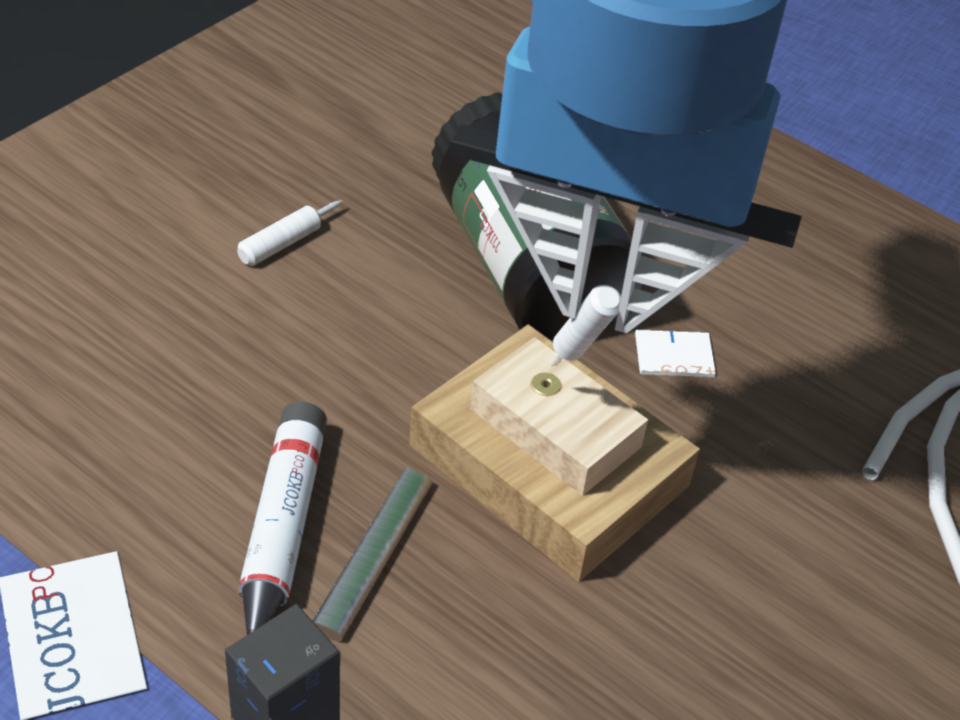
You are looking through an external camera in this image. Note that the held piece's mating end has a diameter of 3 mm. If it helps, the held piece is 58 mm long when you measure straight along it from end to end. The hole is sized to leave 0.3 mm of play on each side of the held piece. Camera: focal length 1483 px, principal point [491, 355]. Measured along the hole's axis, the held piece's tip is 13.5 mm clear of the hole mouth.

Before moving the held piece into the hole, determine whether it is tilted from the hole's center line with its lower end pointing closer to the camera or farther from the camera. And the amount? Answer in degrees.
15° farther
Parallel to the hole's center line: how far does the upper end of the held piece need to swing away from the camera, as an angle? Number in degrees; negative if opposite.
+15
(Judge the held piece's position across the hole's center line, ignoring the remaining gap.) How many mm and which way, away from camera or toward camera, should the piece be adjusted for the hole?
3.9 mm away from the camera.
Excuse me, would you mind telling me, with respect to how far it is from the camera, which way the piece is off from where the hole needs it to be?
Too near the camera
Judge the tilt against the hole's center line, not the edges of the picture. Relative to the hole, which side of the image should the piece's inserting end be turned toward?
Right
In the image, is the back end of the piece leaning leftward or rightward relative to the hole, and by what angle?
Rightward, 16°
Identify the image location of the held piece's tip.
[551, 366]
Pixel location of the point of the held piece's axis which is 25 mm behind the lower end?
[574, 338]
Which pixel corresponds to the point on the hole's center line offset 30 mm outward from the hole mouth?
[554, 327]
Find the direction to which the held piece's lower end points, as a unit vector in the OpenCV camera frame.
[-0.30, 0.41, 0.86]
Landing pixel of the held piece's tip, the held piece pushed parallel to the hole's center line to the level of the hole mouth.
[547, 390]
